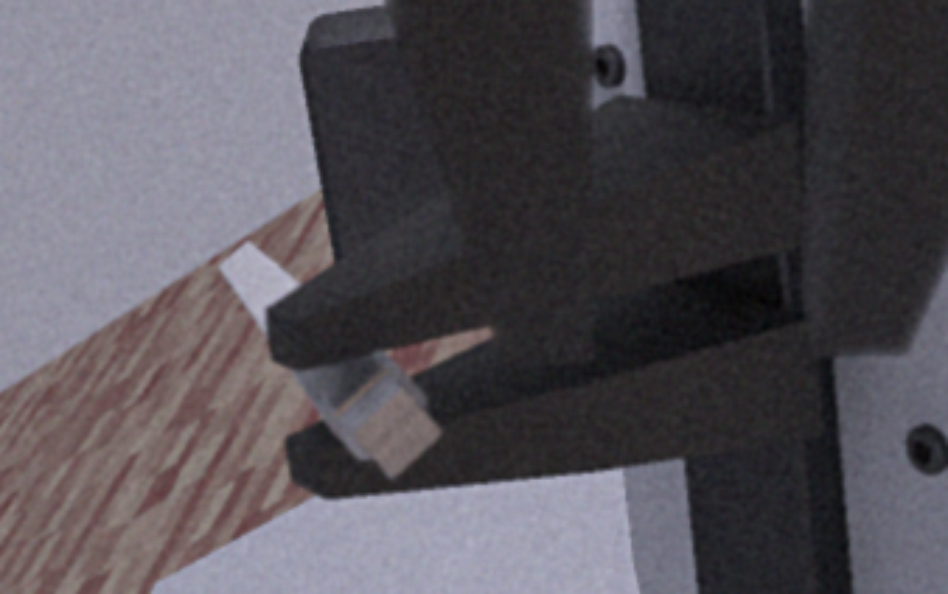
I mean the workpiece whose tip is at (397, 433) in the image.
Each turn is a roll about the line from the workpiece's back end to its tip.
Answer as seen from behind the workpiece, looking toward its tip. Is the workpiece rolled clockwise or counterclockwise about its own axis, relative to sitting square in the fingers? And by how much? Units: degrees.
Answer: 31 degrees clockwise
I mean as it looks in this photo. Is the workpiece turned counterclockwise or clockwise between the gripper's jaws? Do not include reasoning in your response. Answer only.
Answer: counterclockwise
